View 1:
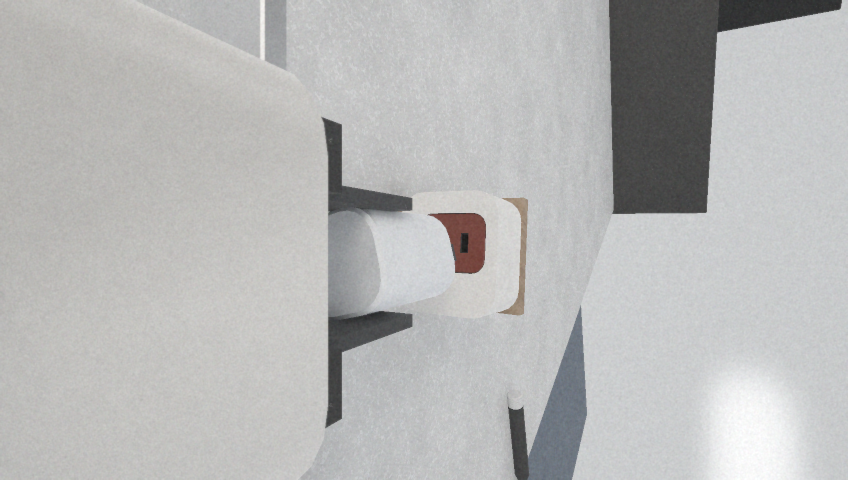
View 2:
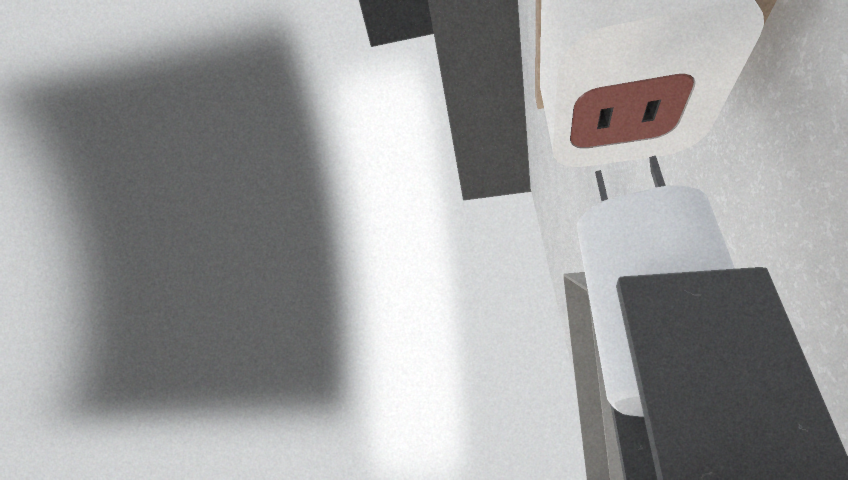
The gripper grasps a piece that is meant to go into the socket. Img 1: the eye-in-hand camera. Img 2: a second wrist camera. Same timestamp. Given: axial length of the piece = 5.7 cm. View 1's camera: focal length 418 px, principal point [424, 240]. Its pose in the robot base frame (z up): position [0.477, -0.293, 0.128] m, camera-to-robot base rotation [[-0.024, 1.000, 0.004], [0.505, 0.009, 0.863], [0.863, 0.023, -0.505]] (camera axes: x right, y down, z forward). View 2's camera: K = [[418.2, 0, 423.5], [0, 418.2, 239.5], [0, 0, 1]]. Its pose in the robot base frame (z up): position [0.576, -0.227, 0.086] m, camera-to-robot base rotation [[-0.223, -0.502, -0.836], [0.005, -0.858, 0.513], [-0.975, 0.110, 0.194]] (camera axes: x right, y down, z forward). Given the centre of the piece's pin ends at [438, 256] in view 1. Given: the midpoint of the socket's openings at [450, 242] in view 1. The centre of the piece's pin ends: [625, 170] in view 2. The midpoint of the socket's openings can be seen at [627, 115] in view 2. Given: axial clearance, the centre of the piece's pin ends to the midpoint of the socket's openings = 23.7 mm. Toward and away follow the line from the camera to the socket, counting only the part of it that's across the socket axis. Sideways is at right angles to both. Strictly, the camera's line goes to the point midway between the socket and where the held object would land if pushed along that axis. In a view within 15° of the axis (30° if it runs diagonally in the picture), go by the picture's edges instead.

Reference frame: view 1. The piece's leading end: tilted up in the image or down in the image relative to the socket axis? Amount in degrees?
Up, 3°
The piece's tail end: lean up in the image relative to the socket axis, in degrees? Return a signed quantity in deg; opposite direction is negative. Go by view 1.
-3
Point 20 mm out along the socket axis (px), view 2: [645, 169]
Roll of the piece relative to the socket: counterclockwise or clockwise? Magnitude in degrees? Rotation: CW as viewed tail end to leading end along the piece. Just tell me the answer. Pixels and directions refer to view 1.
Counterclockwise, 15°
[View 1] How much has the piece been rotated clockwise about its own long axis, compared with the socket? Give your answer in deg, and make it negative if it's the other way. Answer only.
-15
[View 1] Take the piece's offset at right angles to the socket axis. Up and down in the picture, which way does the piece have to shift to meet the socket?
Up
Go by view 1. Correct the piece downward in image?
No
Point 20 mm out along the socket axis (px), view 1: [427, 240]
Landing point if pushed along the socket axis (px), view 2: [606, 103]
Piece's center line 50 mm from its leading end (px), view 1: [354, 263]
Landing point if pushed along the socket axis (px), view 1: [464, 257]
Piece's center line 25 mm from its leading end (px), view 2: [648, 254]
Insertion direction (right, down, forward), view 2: [0.00, -0.88, 0.48]
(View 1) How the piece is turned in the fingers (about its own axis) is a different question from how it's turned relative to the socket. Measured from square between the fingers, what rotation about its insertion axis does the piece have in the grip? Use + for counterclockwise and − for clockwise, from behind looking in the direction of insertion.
14°
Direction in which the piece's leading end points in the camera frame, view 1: [0.48, 0.00, 0.88]
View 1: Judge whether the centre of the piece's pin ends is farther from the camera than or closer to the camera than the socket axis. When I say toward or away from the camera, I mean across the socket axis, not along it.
Closer
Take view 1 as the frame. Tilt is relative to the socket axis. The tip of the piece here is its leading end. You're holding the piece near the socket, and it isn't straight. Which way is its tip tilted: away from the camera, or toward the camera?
away
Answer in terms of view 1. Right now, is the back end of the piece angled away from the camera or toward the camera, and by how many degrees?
Toward the camera, 2 degrees
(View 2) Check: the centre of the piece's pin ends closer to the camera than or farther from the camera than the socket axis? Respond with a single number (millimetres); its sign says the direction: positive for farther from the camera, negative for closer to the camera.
-8.0
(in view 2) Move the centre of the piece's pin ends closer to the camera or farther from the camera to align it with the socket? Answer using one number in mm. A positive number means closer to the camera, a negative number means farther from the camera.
-8.0
